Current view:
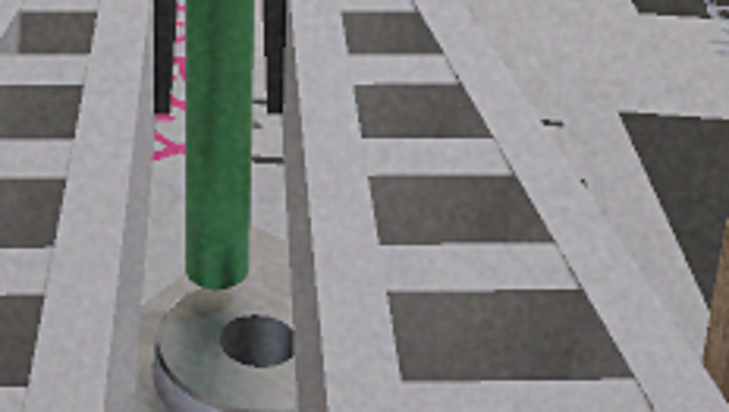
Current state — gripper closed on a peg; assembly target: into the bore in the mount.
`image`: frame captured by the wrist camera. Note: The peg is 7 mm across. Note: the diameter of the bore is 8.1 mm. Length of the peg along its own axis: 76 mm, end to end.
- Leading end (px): [217, 271]
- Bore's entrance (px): [258, 340]
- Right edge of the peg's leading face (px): [244, 272]
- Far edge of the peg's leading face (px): [219, 253]
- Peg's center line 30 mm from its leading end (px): [219, 24]
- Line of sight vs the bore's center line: 53°
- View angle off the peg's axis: 50°
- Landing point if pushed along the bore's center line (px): [215, 291]
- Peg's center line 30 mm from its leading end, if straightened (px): [238, 12]
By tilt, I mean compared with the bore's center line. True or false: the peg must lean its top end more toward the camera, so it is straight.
False
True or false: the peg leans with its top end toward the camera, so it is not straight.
True
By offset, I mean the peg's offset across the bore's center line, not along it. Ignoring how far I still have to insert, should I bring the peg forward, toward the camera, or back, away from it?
I should bring it forward.
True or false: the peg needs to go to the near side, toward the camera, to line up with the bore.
True
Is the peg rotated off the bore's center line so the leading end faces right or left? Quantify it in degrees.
Right, 3°
